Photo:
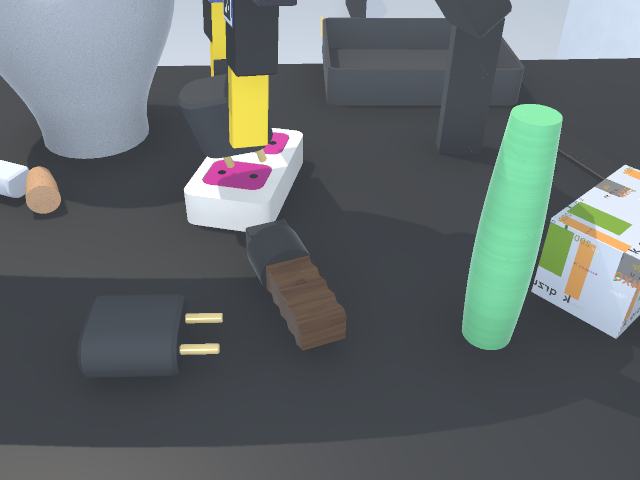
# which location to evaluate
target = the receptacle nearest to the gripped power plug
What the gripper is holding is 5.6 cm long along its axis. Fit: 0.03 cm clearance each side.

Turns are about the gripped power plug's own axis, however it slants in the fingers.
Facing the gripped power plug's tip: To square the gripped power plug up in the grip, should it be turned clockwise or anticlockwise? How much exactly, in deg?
Clockwise, 22 deg
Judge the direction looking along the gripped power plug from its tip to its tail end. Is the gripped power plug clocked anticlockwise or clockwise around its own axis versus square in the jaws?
Anticlockwise
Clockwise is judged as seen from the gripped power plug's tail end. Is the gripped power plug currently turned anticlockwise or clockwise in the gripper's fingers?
Clockwise
